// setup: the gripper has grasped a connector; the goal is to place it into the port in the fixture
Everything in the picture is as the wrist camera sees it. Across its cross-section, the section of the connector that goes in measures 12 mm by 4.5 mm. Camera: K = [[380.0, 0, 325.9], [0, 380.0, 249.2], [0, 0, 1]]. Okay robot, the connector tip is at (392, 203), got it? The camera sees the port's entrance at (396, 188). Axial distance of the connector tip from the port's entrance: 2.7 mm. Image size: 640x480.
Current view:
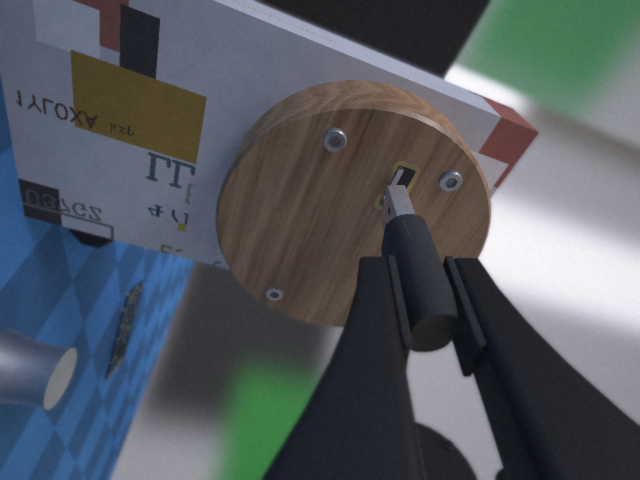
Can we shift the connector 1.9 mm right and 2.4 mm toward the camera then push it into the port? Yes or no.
No. Swing the connector's tail end 2 degrees left and 9 degrees toward the camera, pivoting on its tip. Roll it 19 degrees clockwise, as seen from its tail end. Then make that move, and slide it straight in.
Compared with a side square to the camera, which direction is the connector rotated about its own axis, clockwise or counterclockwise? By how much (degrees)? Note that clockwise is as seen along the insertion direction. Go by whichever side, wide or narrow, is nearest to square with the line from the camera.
Clockwise, 21 degrees
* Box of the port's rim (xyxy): [377, 164, 416, 210]
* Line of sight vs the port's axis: 31 degrees
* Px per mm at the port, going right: 4.0
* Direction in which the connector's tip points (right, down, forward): [-0.08, -0.72, 0.69]
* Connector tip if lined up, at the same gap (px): (397, 194)
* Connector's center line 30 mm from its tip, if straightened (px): (412, 287)
